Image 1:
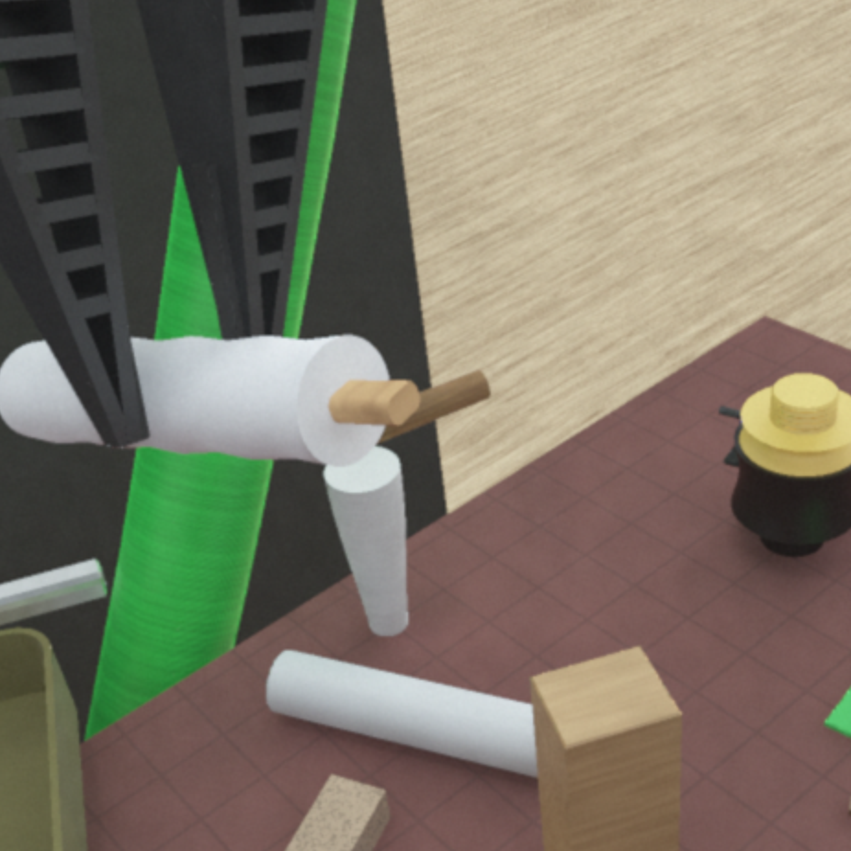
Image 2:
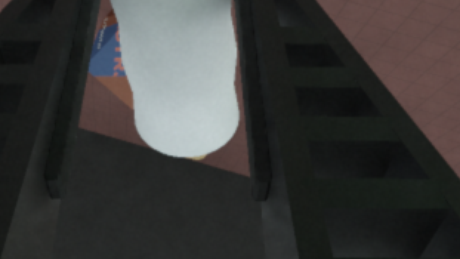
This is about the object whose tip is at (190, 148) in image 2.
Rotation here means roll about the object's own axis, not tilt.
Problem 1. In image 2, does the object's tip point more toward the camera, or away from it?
Away
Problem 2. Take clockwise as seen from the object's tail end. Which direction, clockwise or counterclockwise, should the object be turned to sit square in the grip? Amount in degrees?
Counterclockwise, 17 degrees
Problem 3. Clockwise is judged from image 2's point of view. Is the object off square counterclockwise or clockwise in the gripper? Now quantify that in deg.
Clockwise, 17 degrees
